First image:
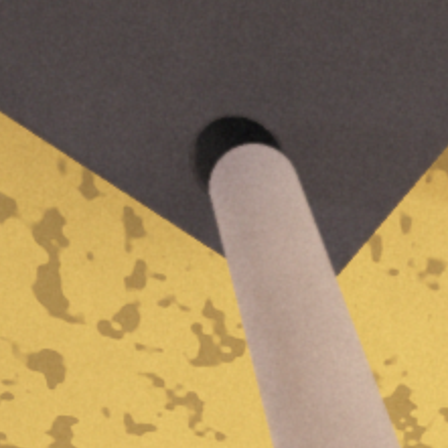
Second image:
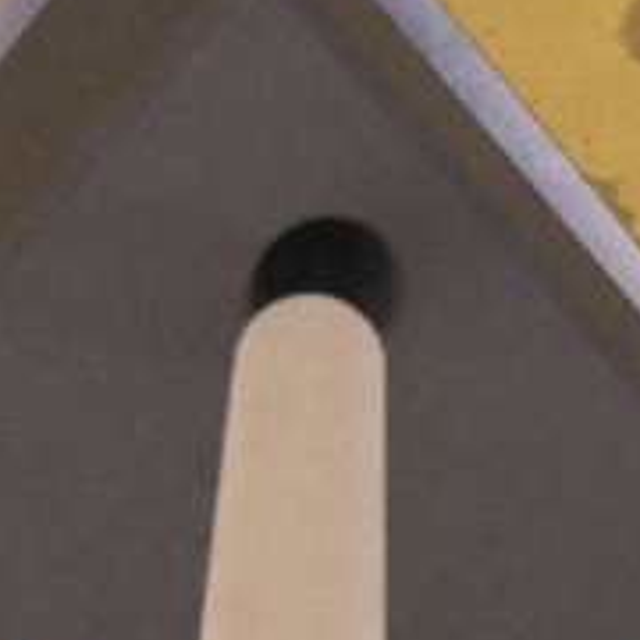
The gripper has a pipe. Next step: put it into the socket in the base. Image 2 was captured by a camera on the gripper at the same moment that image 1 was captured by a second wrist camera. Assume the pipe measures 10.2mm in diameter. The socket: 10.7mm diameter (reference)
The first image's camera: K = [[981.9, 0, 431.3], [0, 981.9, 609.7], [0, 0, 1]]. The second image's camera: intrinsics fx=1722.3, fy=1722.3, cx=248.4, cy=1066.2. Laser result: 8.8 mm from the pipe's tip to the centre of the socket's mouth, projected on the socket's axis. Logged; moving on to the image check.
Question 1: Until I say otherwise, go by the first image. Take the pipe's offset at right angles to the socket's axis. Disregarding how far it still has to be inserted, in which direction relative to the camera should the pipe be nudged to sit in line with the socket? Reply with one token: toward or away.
away
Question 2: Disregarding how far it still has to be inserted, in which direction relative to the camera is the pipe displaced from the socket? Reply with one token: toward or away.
toward
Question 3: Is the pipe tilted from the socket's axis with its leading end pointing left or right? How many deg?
Left, 9.0°
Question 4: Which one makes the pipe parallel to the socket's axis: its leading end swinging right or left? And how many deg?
Right, 9.0°
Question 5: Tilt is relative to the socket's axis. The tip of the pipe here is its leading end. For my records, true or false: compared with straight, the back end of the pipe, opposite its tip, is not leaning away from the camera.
True
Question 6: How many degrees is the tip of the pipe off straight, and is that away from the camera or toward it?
2.9°, away from the camera
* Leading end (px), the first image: (254, 189)
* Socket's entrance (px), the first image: (238, 163)
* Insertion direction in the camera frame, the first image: [-0.10, -0.77, 0.64]
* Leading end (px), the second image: (309, 369)
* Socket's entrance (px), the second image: (325, 298)
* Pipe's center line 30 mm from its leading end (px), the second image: (294, 617)
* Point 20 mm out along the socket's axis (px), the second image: (369, 433)
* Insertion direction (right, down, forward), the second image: [-0.11, -0.73, 0.67]
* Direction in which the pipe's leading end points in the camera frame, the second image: [0.05, -0.74, 0.67]
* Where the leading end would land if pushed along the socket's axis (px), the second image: (292, 313)
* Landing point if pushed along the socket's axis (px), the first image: (255, 153)
